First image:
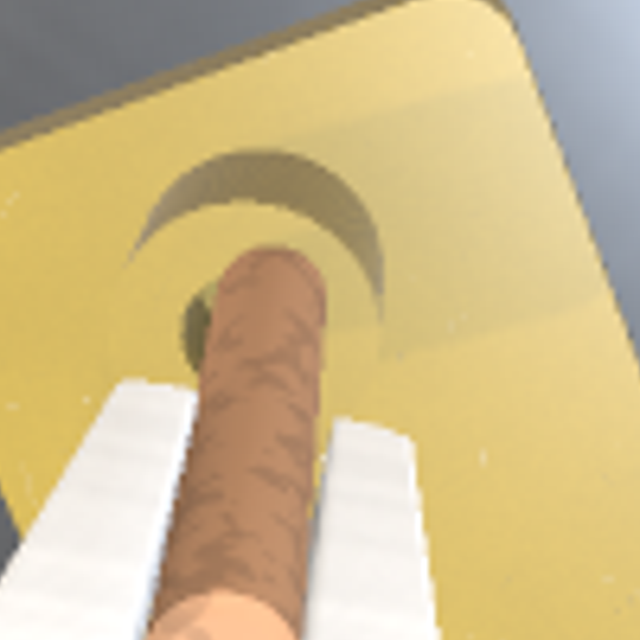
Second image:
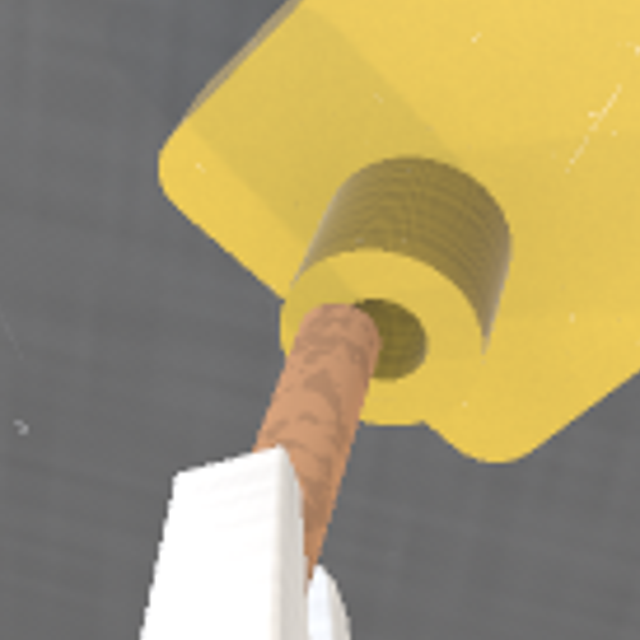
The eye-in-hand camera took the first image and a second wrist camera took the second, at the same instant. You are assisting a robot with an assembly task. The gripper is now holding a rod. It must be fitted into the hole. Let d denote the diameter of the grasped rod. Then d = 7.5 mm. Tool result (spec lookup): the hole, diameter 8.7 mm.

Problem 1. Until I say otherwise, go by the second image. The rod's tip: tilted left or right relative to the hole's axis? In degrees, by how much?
left, 2 degrees
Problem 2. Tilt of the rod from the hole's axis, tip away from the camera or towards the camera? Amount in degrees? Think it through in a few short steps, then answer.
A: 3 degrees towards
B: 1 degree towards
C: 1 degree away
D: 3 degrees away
If it were straight, the rod would be seen about 35° from end-on
It's seen about 32° from end-on
Its rear end leans 35 - 32 = 3° towards the camera, so its tip points away from the camera
So: D
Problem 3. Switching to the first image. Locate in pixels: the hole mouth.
(244, 334)
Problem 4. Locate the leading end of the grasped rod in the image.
(272, 293)
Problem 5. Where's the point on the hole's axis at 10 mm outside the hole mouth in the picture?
(233, 376)
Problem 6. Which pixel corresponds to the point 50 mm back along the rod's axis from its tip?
(228, 612)
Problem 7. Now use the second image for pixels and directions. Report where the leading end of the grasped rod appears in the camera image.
(340, 334)
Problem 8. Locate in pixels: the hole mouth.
(380, 340)
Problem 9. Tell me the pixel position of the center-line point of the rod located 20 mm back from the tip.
(298, 459)
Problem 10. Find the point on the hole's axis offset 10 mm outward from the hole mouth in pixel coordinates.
(357, 403)
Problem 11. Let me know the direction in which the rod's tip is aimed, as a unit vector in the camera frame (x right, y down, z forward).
[0.20, -0.48, 0.85]
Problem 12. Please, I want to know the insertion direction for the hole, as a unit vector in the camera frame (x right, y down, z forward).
[0.24, -0.51, 0.82]
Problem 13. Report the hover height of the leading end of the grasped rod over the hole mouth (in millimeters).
0.3 mm
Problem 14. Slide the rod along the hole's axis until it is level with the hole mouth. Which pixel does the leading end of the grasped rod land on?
(341, 332)
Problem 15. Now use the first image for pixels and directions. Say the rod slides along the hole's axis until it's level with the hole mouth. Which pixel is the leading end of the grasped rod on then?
(272, 292)
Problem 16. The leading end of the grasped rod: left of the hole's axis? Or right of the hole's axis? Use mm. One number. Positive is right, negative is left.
1.2
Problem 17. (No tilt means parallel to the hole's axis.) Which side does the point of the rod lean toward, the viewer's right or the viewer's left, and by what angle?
The viewer's left, 2°
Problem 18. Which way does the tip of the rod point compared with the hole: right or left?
Left
